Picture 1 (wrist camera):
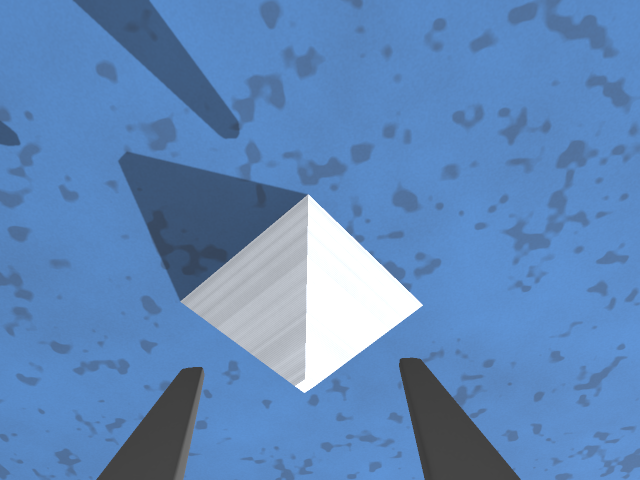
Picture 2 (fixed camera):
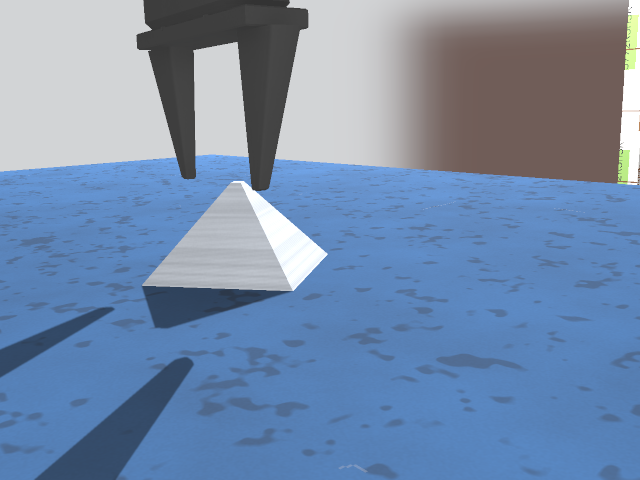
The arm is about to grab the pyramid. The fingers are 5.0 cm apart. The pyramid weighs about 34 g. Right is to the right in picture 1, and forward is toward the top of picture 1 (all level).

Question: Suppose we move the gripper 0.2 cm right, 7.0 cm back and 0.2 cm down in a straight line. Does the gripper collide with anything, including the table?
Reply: No
